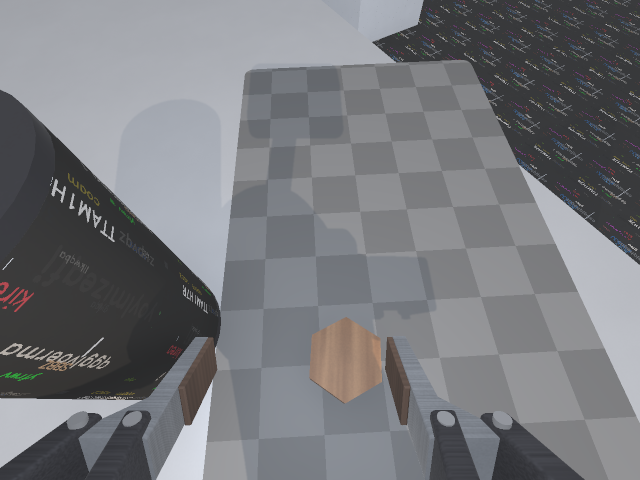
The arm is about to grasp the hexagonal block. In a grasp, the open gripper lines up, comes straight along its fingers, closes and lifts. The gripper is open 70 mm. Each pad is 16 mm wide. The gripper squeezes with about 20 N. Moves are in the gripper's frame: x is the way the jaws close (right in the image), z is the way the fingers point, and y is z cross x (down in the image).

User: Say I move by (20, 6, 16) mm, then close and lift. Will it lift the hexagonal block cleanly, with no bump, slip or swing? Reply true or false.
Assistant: false
